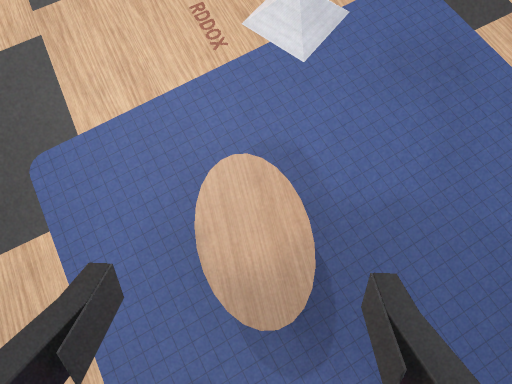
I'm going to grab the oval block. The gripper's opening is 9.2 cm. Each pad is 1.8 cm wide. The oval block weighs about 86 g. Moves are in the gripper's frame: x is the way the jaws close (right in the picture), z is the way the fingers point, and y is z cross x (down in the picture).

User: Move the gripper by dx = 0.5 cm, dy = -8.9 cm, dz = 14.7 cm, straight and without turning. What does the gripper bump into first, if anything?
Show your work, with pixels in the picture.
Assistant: Path of the gripper's tip: (240, 285) to (265, 1)
Height above the table: 6.7 cm to 4.0 cm
Nothing is in the way.
Answer: Nothing

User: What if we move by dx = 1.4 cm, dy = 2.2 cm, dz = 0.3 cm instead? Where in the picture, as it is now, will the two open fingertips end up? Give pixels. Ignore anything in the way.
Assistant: (165, 313) and (387, 322)

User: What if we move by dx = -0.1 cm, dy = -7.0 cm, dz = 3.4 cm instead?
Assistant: (110, 68) and (375, 70)

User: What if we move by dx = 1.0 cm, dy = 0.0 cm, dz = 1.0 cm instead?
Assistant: (152, 262) and (383, 270)

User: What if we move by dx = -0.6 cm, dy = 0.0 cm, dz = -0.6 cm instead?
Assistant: (94, 292) and (350, 302)

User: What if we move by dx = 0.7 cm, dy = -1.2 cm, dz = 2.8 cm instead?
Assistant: (154, 213) and (370, 219)

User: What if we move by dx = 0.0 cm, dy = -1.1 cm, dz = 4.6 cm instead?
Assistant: (153, 191) and (345, 196)
